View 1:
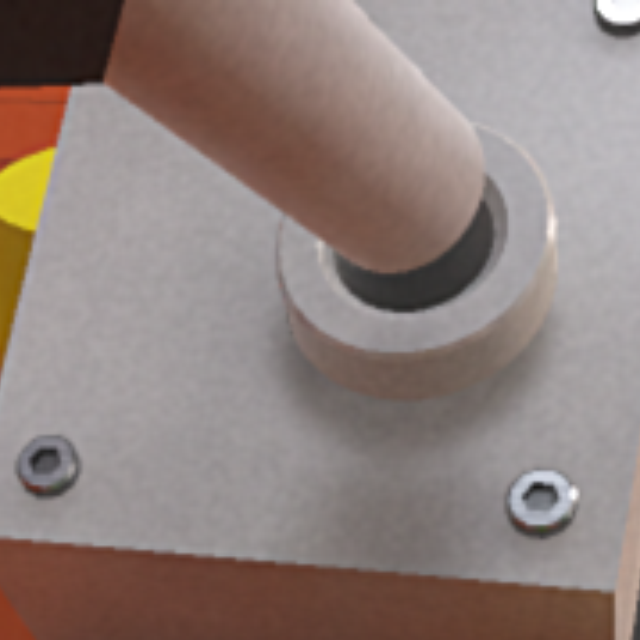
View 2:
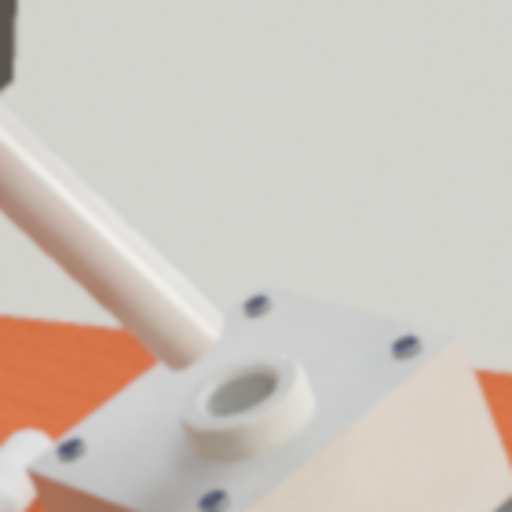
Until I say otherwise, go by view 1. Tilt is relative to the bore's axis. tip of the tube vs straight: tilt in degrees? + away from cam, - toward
+14°
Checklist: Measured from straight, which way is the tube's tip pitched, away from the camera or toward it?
The tip is pitched 14° away from the camera.
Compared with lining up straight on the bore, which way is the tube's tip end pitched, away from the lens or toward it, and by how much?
Away from the lens, 14°
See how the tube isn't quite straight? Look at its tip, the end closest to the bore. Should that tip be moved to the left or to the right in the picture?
Left
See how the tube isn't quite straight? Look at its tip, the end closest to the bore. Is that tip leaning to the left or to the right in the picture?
Right
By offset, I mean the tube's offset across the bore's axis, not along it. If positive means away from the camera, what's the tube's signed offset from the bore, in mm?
-4.1 mm
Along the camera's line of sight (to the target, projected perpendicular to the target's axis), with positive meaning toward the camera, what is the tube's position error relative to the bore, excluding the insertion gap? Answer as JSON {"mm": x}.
{"mm": 4.1}
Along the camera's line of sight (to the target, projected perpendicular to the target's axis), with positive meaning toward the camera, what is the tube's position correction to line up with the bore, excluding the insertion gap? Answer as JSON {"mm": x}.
{"mm": -4.1}
